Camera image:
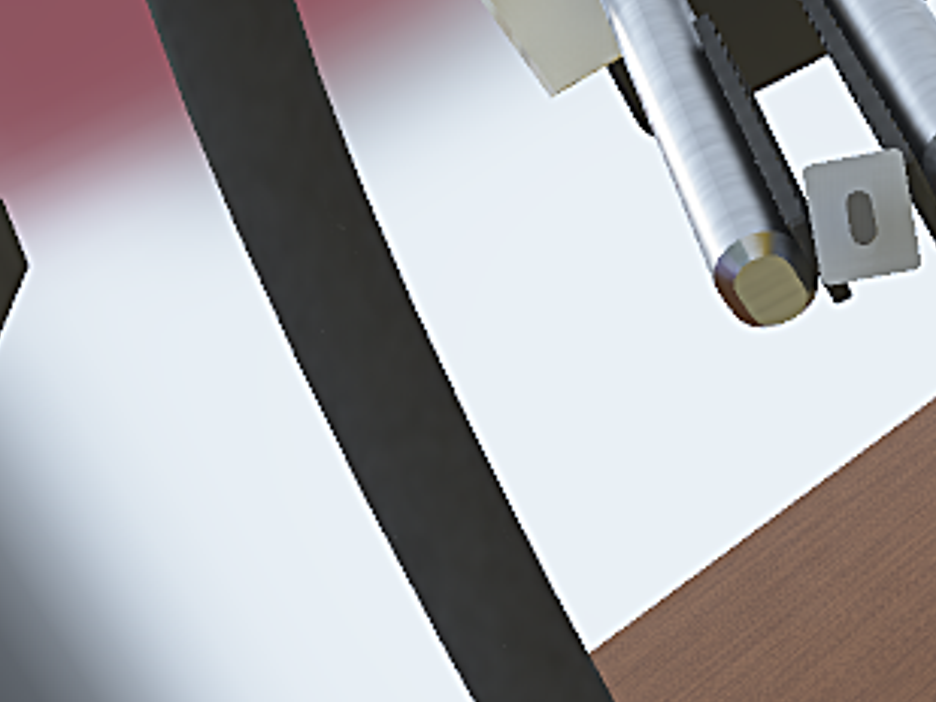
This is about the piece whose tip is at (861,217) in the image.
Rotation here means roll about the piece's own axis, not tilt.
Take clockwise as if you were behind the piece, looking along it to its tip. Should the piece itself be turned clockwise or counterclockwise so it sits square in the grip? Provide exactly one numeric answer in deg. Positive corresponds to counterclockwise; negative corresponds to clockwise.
-18
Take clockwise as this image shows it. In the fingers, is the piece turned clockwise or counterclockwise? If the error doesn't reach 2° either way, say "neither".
clockwise
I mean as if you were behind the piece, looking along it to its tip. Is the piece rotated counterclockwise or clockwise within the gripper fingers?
counterclockwise
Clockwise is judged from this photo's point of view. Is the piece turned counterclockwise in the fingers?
no
